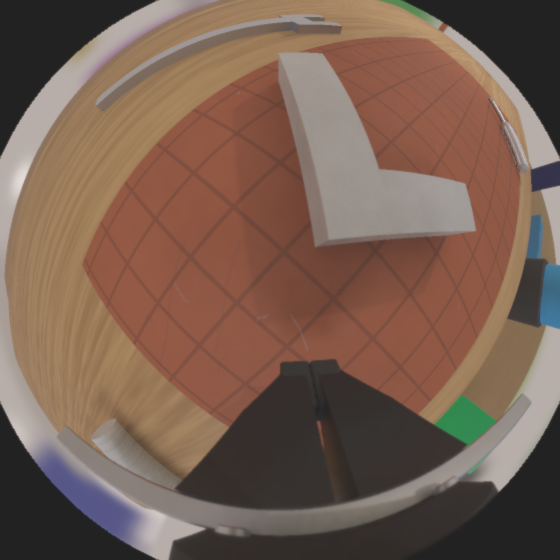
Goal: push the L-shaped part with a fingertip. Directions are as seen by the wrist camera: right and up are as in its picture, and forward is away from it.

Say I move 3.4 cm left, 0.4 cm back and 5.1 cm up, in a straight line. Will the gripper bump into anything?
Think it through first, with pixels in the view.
Path of the gripper's tip: [308, 369] to [213, 228]
Height above the table: 1.4 cm to 1.4 cm
Nothing is in the way.
Answer: No.
